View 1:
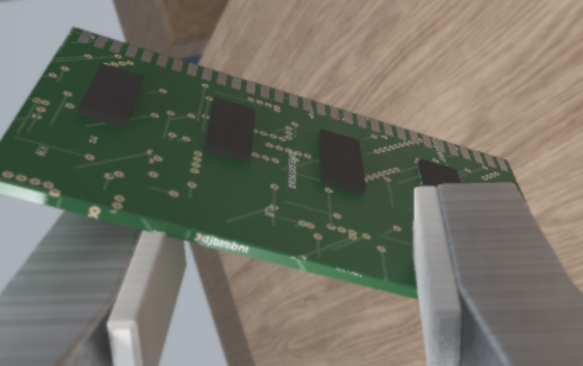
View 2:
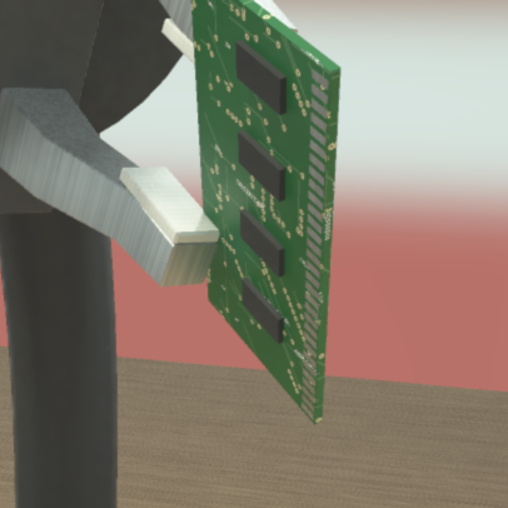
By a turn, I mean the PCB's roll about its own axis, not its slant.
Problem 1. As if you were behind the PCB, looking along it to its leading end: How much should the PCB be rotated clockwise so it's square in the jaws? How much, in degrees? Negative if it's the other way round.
-22

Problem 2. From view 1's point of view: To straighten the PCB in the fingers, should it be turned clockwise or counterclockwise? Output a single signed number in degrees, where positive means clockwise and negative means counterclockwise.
-22

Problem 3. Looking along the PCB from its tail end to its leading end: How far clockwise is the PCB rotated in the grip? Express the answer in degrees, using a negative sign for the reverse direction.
22

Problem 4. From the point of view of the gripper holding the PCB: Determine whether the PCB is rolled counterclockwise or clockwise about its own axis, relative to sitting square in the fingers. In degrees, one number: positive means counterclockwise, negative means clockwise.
-22
